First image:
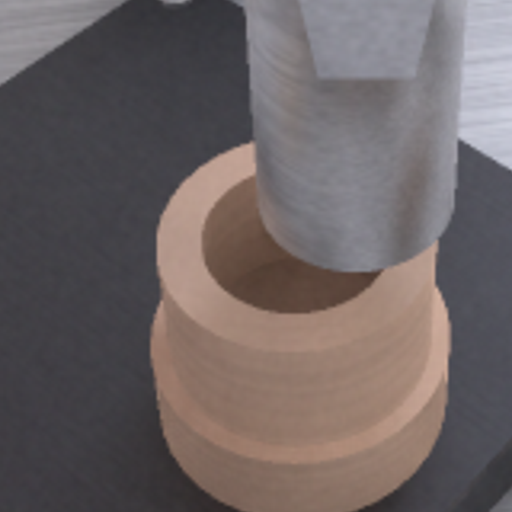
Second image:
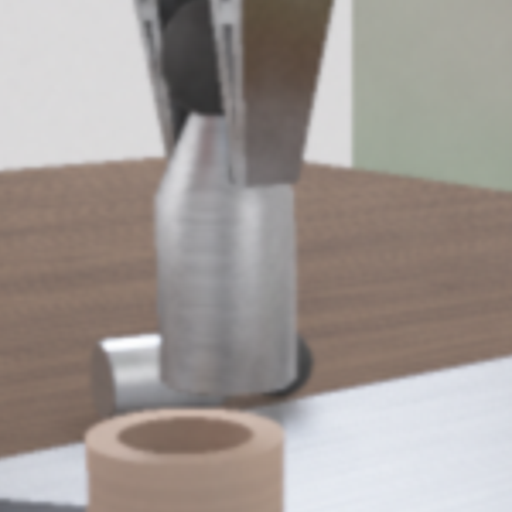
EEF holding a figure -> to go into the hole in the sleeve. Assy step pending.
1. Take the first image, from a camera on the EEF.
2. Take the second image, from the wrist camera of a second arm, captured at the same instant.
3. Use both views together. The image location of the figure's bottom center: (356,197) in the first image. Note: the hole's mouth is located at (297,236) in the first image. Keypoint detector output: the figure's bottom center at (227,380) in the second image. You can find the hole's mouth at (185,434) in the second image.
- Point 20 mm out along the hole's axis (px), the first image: (291,100)
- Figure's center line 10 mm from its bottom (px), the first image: (356,128)
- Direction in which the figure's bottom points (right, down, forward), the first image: [-0.02, 0.74, 0.67]
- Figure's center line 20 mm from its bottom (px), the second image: (225,243)
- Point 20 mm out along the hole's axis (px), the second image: (182,300)
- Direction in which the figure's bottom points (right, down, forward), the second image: [0.02, 0.97, 0.24]
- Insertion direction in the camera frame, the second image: [0.02, 0.97, 0.24]
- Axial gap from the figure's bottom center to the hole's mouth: 0.8 cm
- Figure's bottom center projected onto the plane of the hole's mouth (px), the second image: (228,432)
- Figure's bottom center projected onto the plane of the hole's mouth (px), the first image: (356,248)
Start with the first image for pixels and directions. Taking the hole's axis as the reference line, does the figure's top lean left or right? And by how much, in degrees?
0°
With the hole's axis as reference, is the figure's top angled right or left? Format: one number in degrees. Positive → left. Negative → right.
0
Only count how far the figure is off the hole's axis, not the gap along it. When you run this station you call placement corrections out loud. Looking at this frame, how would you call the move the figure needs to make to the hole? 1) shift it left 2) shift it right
1
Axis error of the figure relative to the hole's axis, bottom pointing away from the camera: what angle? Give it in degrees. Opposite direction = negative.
0
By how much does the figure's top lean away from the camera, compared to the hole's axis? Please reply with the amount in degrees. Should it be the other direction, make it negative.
0
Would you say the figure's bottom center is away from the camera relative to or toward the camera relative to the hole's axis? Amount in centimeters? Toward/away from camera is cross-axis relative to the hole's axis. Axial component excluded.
0.2 cm toward
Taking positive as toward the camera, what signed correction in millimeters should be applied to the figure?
-2 mm
